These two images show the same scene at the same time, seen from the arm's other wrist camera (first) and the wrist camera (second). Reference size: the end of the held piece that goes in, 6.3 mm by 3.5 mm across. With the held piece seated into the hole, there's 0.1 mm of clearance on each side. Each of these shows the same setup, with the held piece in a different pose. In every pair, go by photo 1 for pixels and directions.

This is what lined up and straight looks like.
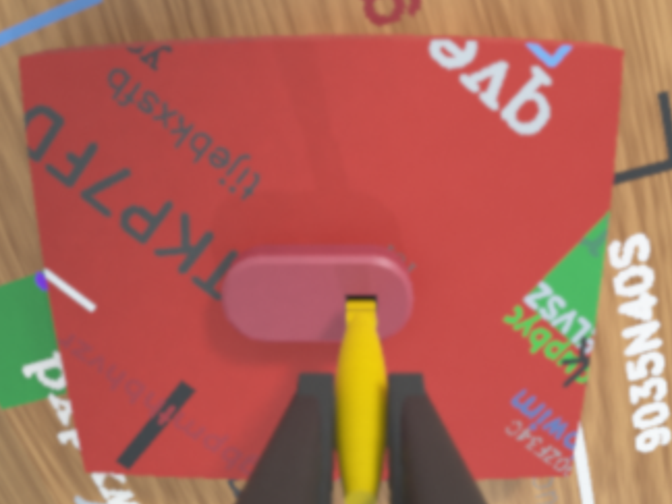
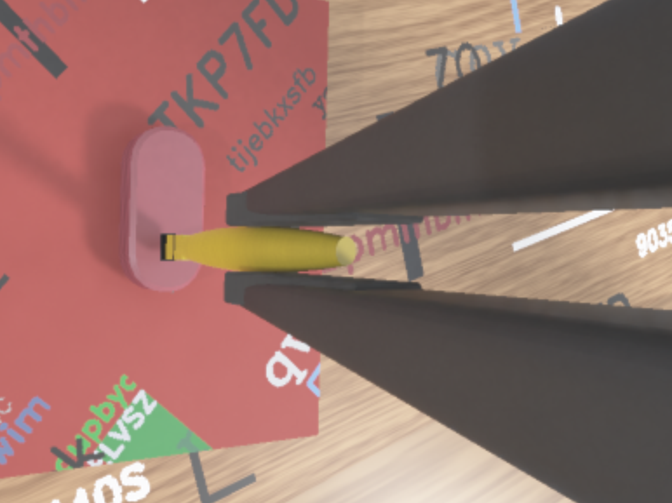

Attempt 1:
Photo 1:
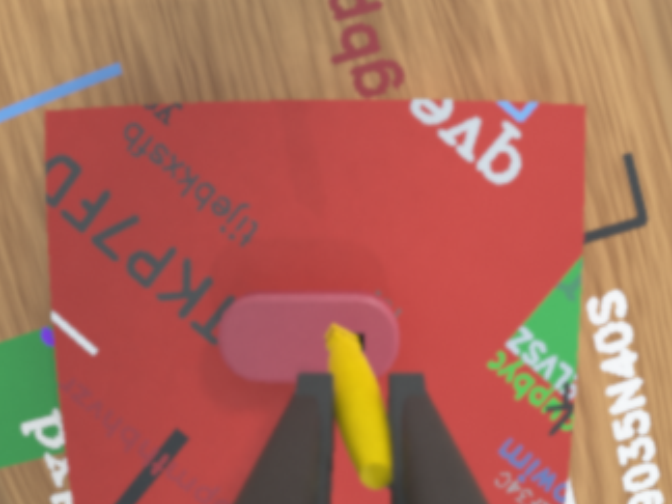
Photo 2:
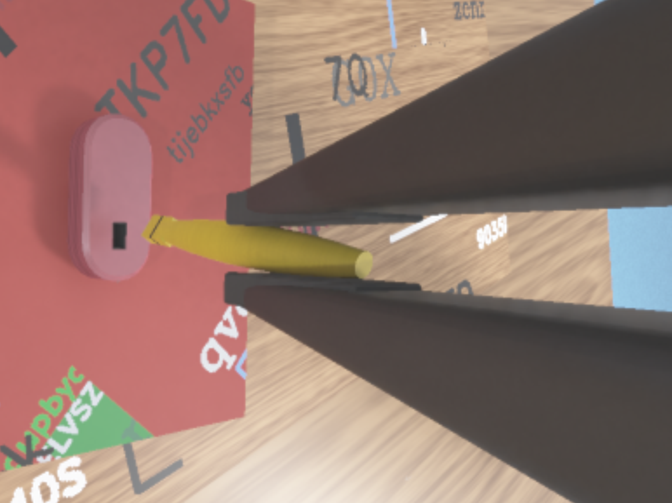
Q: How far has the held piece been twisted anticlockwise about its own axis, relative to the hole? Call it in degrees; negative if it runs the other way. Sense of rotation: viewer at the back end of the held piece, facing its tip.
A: -31

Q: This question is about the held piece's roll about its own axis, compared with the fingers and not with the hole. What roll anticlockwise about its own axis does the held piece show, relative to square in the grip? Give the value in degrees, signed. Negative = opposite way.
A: -31

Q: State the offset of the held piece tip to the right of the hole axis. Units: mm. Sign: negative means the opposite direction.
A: -1.9

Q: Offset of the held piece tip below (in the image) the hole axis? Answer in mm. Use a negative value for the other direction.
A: -3.5
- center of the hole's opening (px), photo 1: (349, 341)
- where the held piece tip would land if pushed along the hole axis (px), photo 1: (341, 327)
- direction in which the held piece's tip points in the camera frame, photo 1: [-0.10, -0.24, 0.97]

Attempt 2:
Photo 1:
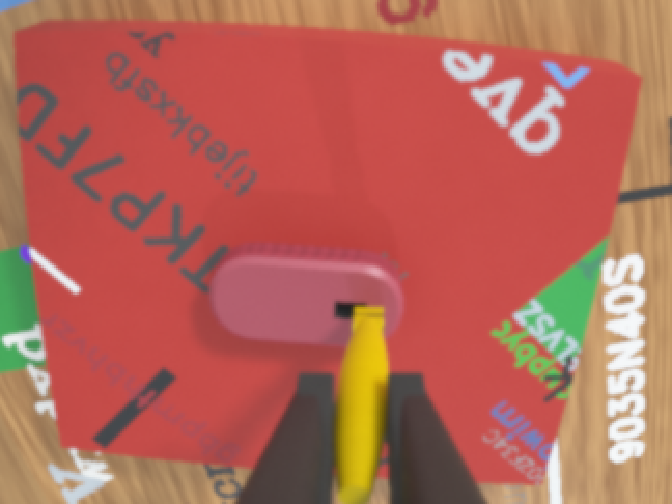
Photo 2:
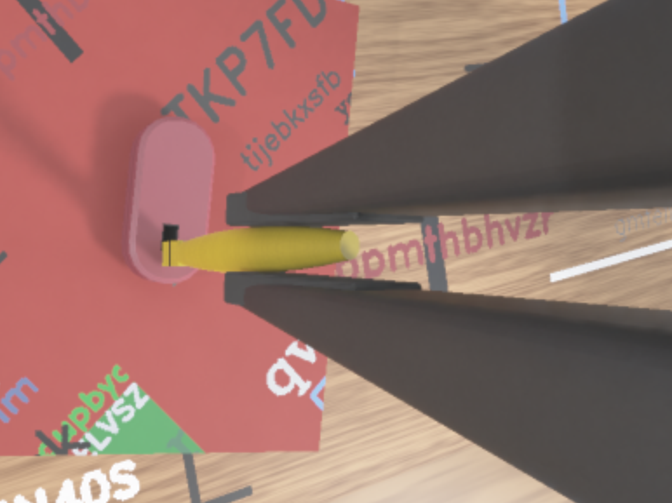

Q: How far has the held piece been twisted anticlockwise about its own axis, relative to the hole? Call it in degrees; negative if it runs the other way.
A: 5

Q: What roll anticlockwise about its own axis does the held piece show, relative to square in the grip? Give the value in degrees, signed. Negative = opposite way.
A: 0

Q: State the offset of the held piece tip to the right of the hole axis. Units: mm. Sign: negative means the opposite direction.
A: 4.3

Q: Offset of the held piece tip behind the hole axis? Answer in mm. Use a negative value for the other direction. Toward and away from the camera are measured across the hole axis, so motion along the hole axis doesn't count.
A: 0.5
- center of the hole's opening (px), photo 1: (350, 310)
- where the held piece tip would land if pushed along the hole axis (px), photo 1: (369, 313)
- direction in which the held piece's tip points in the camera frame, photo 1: [0.04, -0.37, 0.93]

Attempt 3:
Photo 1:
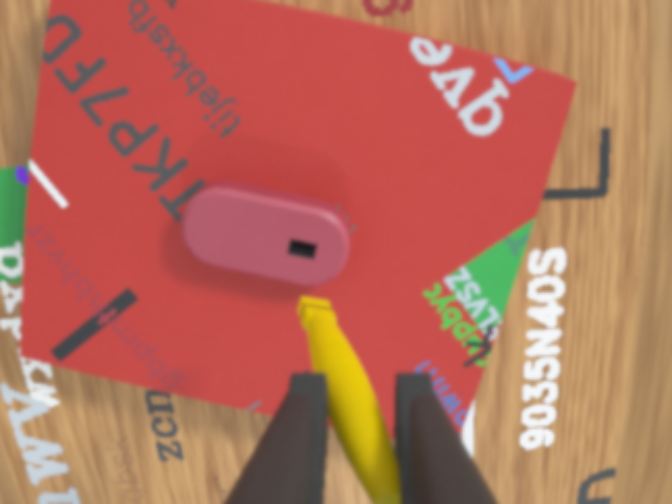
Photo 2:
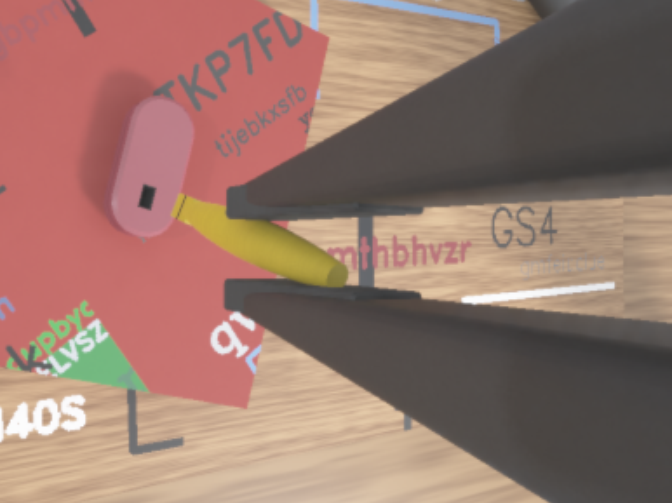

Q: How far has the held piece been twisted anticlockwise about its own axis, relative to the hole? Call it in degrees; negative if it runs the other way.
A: -3

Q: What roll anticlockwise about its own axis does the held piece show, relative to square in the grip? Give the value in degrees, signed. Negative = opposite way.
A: -17

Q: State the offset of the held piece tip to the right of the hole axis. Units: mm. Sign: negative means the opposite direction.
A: 4.7

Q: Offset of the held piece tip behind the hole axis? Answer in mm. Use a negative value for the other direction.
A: 1.7
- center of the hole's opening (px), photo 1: (302, 249)
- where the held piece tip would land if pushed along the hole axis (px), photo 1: (319, 258)
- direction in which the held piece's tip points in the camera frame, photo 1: [-0.22, -0.42, 0.88]

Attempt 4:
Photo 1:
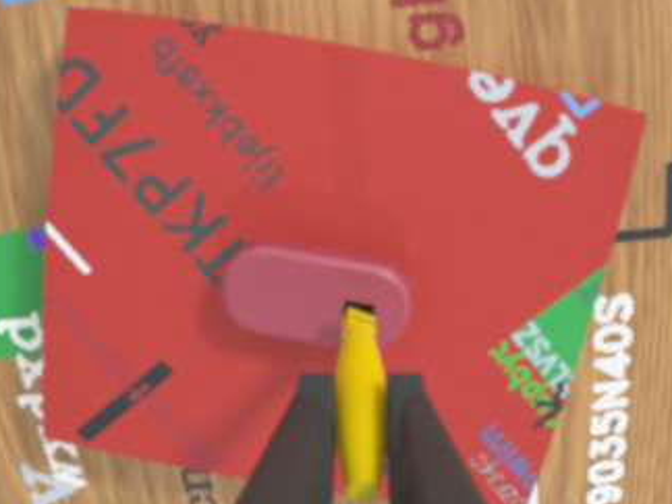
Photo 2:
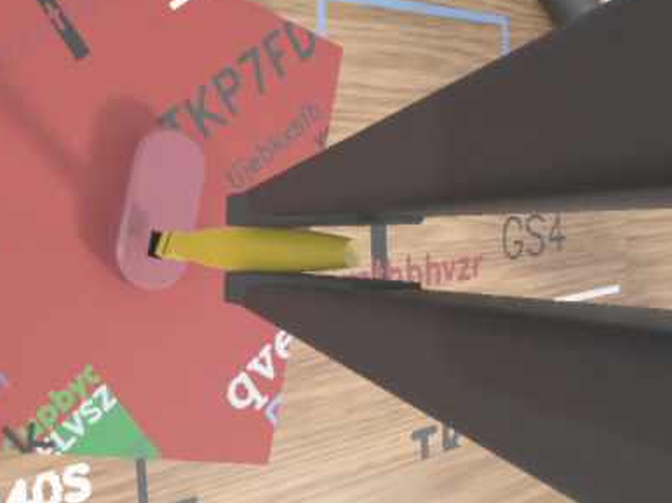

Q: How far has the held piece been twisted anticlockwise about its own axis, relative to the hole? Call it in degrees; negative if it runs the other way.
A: -11

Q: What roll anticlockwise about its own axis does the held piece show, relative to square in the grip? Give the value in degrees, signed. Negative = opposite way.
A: -21

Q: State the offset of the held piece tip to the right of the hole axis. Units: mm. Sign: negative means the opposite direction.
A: 0.0

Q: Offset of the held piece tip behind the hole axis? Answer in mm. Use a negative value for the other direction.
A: -0.1
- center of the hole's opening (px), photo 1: (358, 311)
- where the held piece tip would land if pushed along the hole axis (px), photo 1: (358, 311)
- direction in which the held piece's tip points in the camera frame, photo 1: [-0.01, -0.34, 0.94]

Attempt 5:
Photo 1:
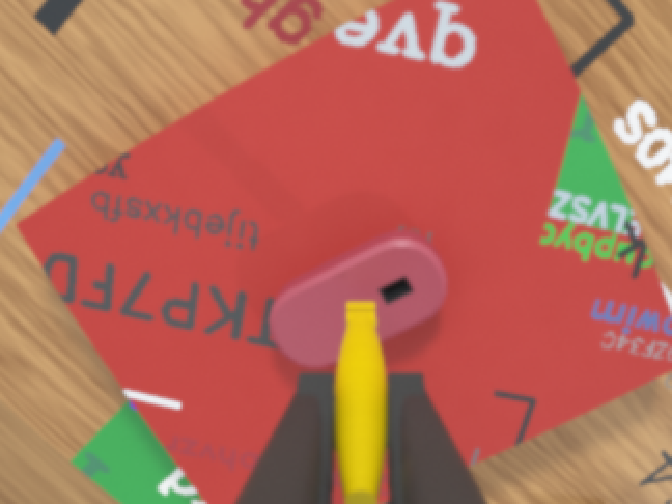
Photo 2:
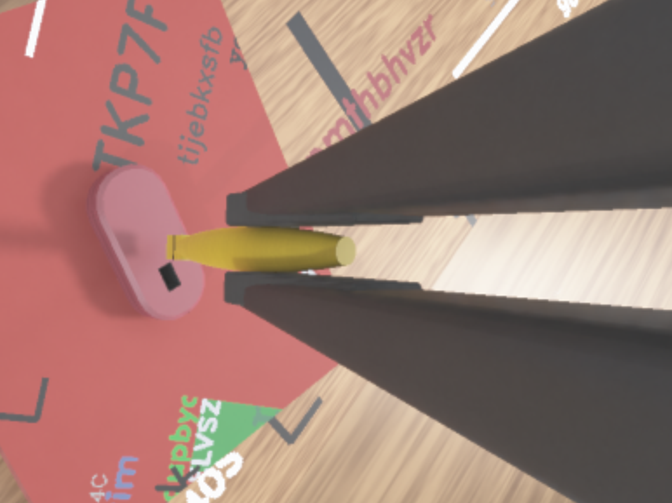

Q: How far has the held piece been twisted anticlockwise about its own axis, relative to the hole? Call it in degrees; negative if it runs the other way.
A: -28

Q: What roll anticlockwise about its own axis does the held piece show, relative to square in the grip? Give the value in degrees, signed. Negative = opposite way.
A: 0

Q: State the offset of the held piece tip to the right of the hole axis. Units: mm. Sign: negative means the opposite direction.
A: -7.8

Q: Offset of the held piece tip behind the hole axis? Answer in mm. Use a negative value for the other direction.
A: 2.5
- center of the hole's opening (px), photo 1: (396, 290)
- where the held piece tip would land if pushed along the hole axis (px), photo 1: (361, 299)
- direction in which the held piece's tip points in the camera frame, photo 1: [0.00, -0.40, 0.92]
